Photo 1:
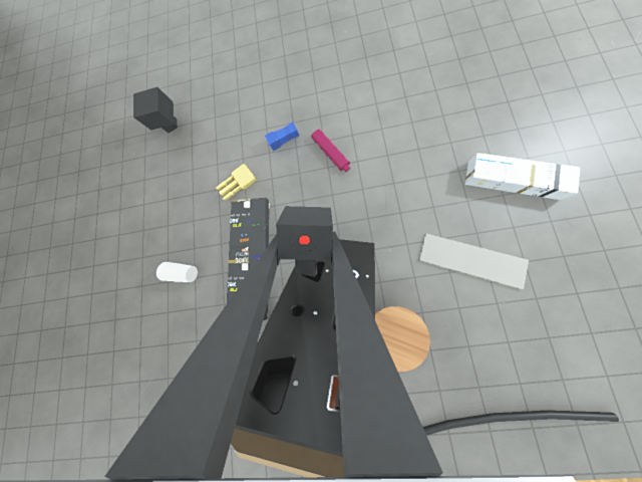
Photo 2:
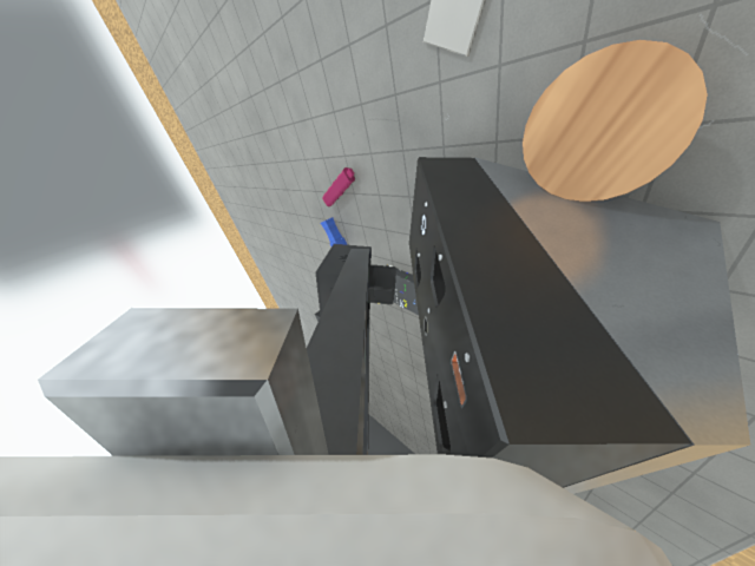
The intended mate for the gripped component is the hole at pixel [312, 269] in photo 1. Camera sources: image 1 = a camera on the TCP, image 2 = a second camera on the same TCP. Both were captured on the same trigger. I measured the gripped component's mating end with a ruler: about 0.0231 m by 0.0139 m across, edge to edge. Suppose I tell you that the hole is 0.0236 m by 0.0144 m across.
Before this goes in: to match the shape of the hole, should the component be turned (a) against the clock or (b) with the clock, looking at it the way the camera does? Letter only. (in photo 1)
b
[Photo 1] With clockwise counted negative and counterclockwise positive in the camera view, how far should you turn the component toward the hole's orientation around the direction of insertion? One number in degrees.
-11°
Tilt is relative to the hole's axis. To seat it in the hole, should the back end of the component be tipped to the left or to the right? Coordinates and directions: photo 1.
left
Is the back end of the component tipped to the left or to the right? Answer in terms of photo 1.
right
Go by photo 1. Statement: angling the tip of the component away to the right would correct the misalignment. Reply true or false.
true
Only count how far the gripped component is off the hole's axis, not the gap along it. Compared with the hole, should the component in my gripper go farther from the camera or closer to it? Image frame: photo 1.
It should go farther from the camera.
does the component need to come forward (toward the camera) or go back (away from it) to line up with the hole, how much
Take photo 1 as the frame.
back, 12.7 mm
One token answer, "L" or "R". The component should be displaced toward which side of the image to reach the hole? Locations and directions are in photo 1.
R
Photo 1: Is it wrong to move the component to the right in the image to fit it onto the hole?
No
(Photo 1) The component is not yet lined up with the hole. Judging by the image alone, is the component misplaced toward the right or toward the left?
Toward the left
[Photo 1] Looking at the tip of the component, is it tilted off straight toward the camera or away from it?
Toward
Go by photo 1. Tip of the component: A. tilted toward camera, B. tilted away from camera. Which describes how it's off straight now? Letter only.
A
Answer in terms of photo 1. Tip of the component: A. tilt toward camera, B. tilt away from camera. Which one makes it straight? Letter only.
B
